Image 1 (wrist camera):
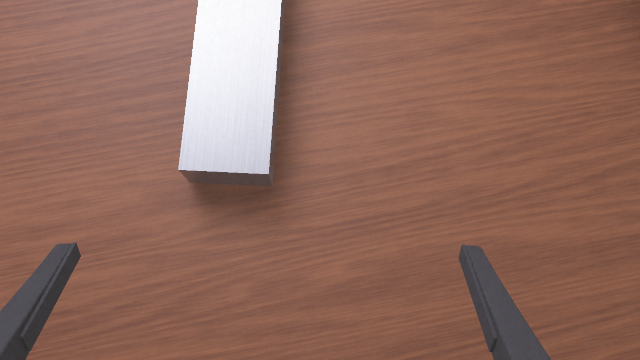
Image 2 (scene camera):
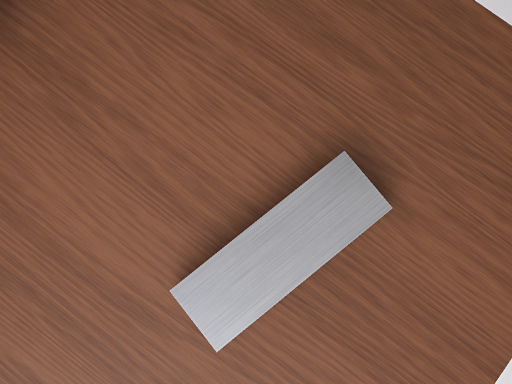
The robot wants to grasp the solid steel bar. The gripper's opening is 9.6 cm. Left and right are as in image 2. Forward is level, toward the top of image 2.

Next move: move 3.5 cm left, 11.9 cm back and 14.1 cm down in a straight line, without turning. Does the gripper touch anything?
Yes
